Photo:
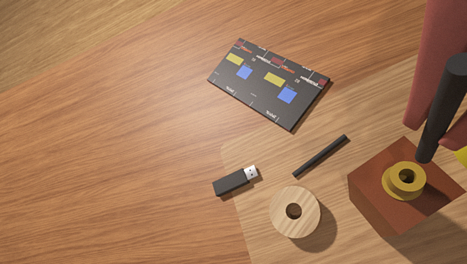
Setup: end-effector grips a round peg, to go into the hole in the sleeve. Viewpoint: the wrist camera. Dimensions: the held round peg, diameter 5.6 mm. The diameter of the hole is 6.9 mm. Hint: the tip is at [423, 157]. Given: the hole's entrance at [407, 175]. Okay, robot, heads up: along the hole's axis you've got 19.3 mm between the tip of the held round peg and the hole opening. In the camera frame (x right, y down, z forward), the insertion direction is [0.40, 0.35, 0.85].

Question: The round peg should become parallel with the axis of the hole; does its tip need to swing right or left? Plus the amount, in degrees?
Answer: left, 4°

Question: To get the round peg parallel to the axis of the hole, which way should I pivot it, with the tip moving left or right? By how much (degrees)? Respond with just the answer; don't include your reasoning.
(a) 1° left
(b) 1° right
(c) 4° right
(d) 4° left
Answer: d

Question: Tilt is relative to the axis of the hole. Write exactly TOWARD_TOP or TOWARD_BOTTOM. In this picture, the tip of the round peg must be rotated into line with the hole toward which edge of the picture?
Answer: TOWARD_TOP

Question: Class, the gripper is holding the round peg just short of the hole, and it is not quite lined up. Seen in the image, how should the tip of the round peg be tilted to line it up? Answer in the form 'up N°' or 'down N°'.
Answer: up 3°

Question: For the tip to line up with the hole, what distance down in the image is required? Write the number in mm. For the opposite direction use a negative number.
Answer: 3.2

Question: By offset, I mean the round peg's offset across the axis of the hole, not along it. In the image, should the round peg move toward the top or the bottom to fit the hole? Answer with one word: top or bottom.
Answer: bottom
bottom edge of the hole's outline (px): [409, 183]
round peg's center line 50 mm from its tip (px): [450, 93]
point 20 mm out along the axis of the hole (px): [416, 165]
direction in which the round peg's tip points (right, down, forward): [0.45, 0.39, 0.80]
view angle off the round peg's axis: 19°
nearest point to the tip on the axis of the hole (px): [415, 165]
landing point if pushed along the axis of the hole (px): [413, 168]
